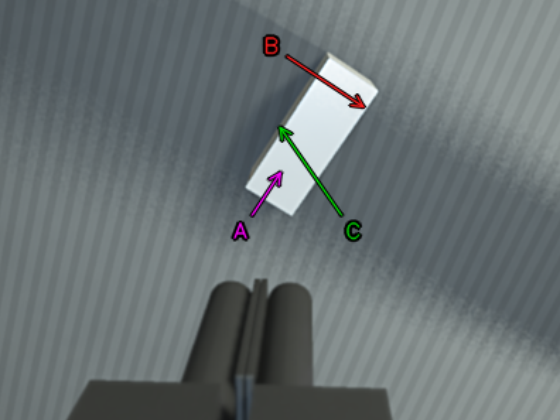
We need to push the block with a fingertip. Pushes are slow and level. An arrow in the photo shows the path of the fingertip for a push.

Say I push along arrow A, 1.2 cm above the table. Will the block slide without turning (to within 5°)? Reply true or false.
true

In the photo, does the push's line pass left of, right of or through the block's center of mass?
Through it

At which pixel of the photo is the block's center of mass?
(309, 132)
